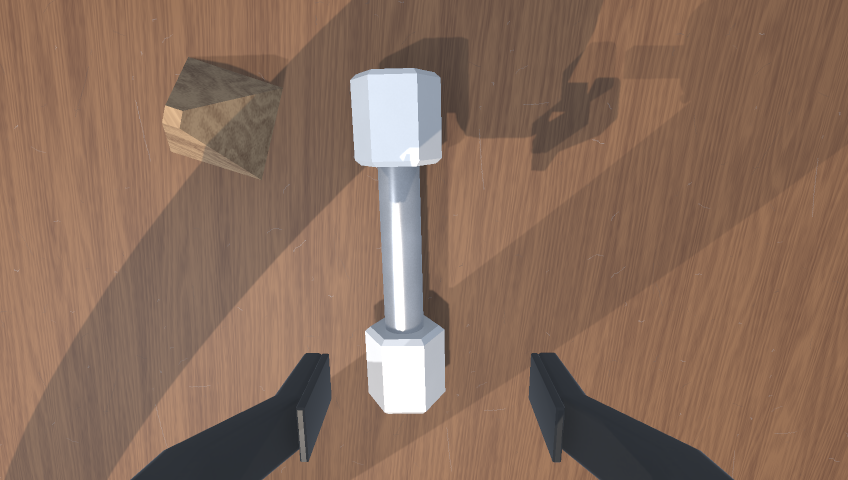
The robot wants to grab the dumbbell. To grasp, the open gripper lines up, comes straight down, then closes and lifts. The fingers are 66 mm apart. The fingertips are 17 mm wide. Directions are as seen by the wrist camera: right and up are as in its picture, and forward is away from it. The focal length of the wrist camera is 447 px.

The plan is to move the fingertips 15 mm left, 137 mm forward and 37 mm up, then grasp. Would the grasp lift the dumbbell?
Yes

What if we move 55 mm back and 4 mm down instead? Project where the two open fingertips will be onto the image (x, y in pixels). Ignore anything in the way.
(276, 475) and (591, 475)
